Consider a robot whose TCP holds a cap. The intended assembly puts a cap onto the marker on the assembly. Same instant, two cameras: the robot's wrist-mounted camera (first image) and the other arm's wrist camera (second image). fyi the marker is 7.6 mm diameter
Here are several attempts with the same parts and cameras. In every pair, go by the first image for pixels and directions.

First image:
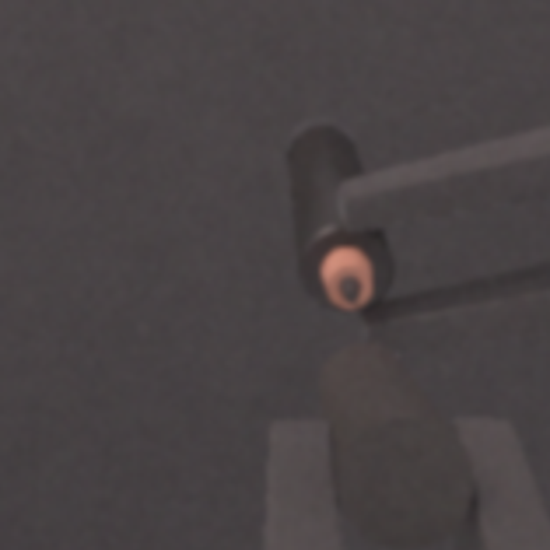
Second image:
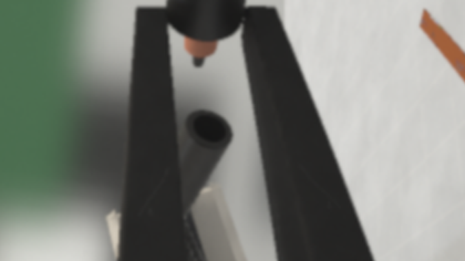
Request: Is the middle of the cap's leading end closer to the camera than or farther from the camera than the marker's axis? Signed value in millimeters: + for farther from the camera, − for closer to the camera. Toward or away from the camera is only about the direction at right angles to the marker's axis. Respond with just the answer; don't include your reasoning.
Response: 5
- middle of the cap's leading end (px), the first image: (363, 388)

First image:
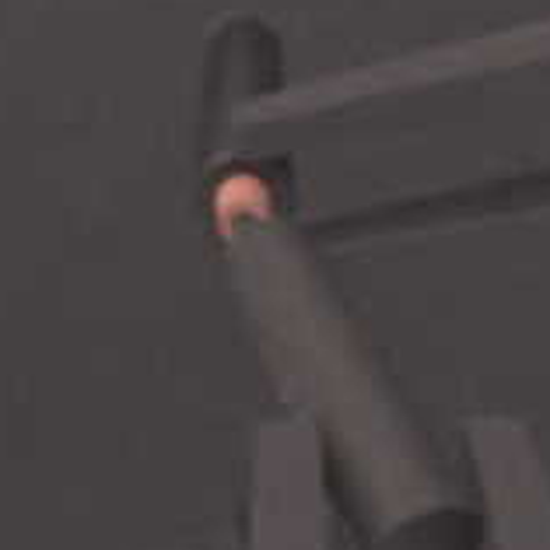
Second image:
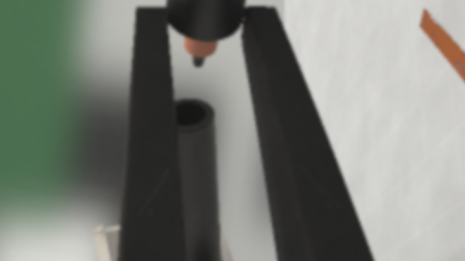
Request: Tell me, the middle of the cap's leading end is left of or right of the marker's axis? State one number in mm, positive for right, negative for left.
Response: 3
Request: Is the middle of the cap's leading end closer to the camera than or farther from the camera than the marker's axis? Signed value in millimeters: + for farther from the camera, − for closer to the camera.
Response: -2
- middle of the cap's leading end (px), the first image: (269, 257)

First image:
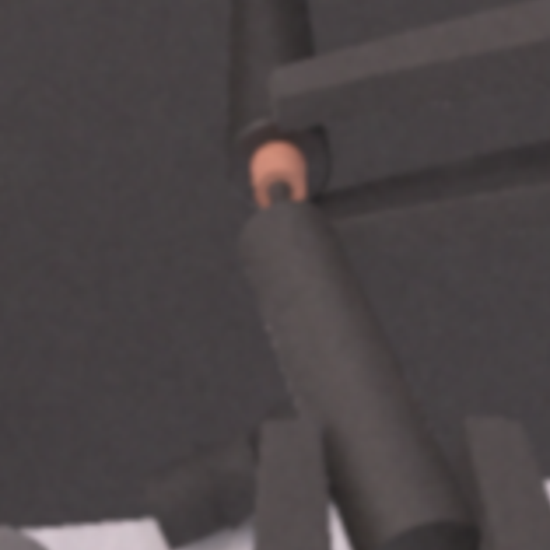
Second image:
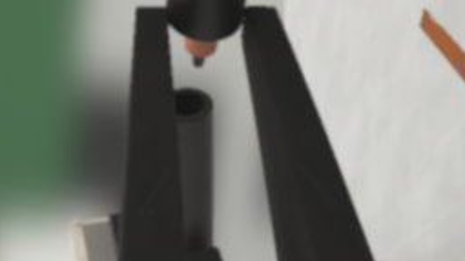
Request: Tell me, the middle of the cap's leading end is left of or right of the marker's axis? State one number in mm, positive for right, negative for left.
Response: 0
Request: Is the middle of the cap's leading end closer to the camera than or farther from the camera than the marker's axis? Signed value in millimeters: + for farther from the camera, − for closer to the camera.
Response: -2
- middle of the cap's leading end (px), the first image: (285, 240)

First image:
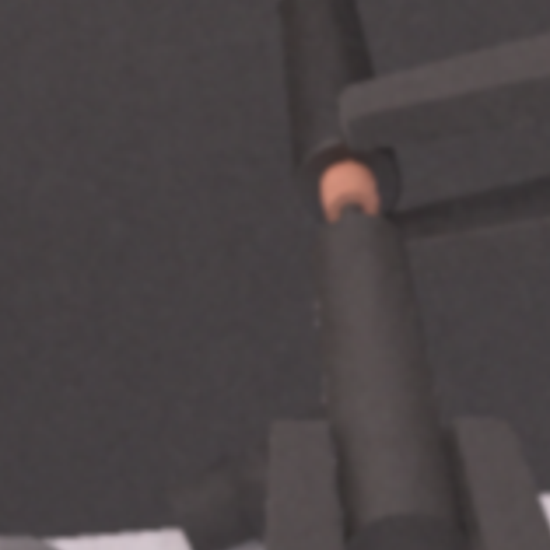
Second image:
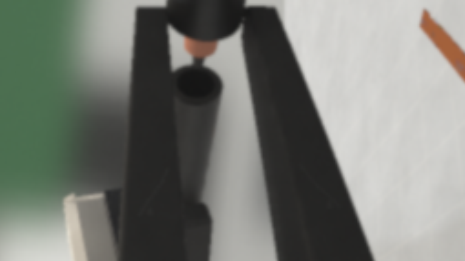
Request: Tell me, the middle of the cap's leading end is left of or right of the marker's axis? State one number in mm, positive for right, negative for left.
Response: 0
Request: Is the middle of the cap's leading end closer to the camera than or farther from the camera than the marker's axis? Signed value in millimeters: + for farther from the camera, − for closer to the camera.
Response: 0
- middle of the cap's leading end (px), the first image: (358, 253)

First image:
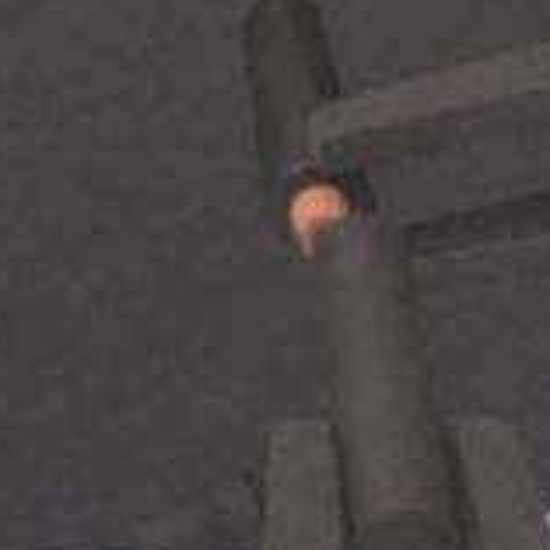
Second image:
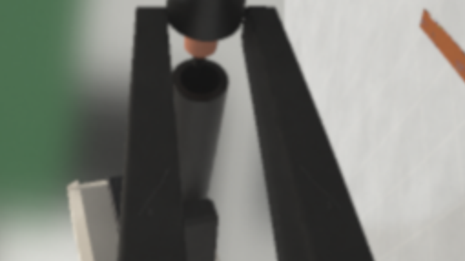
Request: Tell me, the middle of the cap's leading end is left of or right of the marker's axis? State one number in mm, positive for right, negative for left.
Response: 4
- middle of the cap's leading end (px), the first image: (358, 253)

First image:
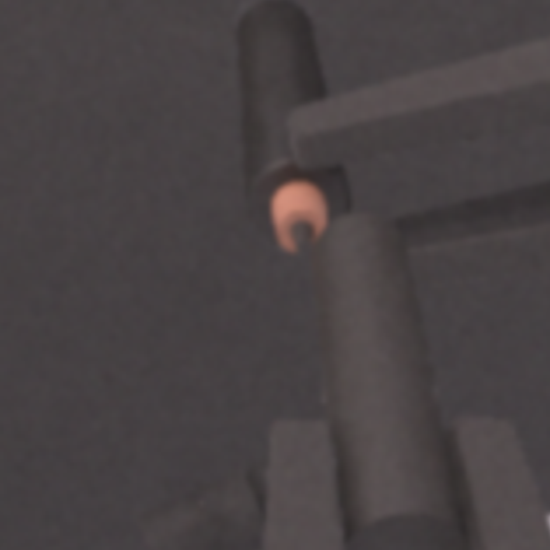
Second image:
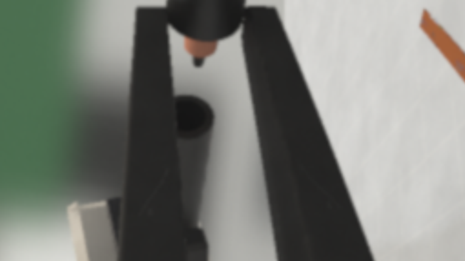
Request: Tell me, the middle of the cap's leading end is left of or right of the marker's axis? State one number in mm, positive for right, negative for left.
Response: 7
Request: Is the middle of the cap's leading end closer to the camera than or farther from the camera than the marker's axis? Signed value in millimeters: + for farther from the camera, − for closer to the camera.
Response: -2
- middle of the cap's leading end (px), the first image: (358, 253)
